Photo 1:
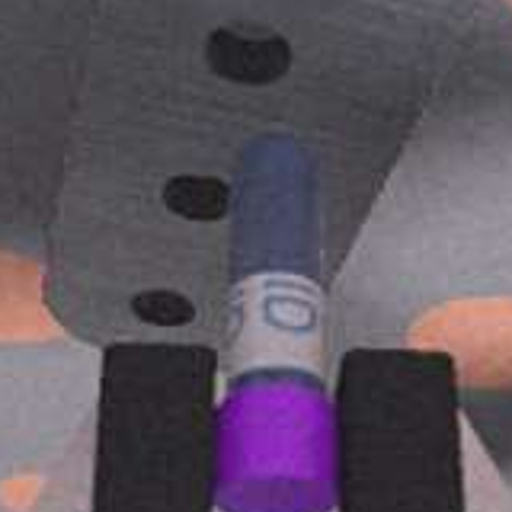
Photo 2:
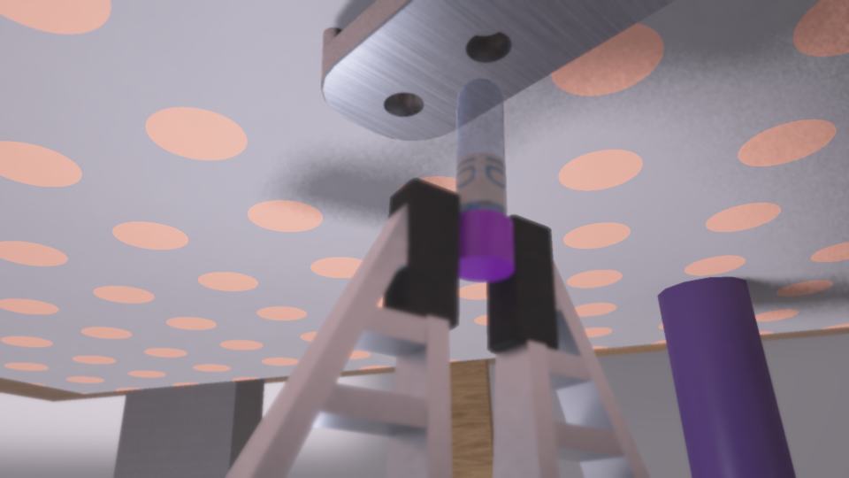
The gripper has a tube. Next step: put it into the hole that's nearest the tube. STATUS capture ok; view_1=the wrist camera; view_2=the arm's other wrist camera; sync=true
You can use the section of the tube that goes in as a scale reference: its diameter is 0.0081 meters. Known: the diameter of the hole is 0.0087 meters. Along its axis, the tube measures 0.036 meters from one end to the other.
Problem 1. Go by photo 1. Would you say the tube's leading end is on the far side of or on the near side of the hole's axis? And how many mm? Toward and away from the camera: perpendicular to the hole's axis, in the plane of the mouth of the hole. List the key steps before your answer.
Photo 1: leading end at (274, 141), hole at (247, 54)
Photo 2: leading end at (480, 85), hole at (488, 47)
Let g be the gap along the axis, d the offset away from photo 1's camera, and s the offset to the right in photo 1
s ≈ 3.5 mm
In photo 1 it looks 7.7 mm out along the axis: 0.7 g + 0.71 d - 0.01 s = 7.7
In photo 2 it looks 6.1 mm out along the axis: 0.76 g - 0.46 d - 0.45 s = 6.1
Solving: g = 10.5 mm, d = 0.6 mm
So: 0.6 mm to the far side

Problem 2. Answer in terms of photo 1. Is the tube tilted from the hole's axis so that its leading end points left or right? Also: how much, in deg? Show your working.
Leading end at (274, 141)
30 mm back along its center line: (276, 432)
If it were straight, that would be at (240, 427)
The difference has a component of 36.7 px right
At about 12.62 px/mm, that's 36.7 / 12.62 = 2.9 mm
Its rear end leans asin(2.9 / 30) = 6° that way, so its leading end points left
So: 6 degrees left
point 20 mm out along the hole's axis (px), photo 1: (225, 213)
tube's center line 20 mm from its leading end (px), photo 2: (480, 180)
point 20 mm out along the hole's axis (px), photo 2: (497, 138)
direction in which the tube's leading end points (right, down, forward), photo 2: [0.03, -0.89, 0.45]
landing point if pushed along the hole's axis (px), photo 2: (476, 38)
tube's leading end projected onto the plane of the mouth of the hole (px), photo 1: (283, 62)
